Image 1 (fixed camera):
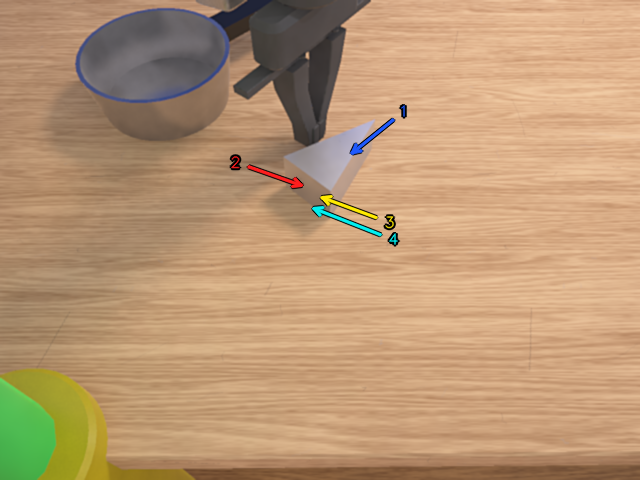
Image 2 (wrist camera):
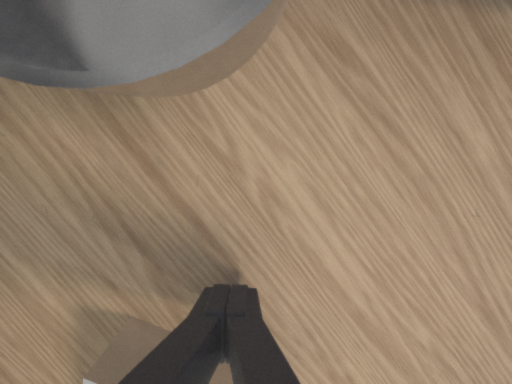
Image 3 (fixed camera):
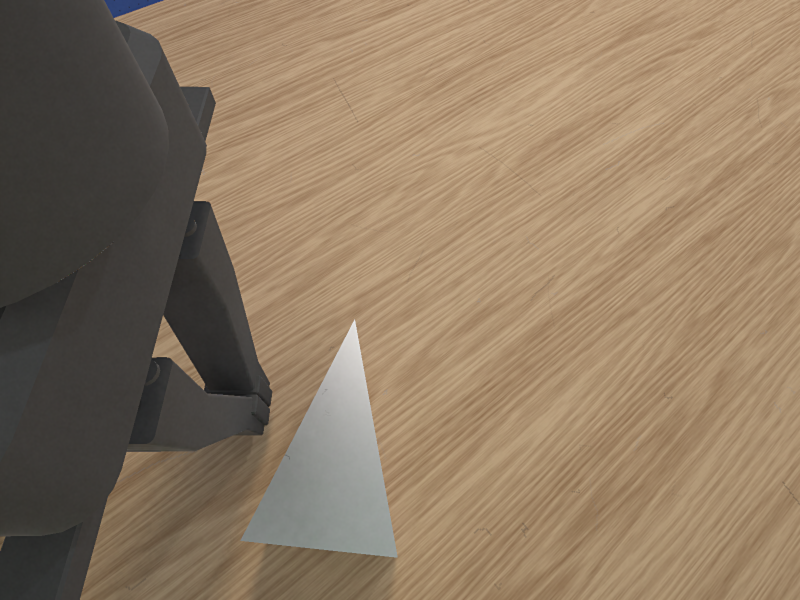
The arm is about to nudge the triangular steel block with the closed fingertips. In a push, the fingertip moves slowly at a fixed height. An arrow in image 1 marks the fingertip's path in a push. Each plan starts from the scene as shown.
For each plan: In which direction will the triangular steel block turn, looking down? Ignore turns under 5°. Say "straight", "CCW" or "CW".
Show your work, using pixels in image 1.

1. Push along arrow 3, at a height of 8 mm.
Center of mass: (330, 169)
Path: (376, 217) to (322, 197)
Looking along the push, its line passes 21 mm left of the center of mass.
Pushing on the left turns it clockwise.
Answer: CW

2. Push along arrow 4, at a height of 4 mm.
Center of mass: (330, 169)
Path: (380, 234) to (313, 208)
Looking along the push, its line passes 30 mm left of the center of mass.
Pushing on the left turns it clockwise.
Answer: CW
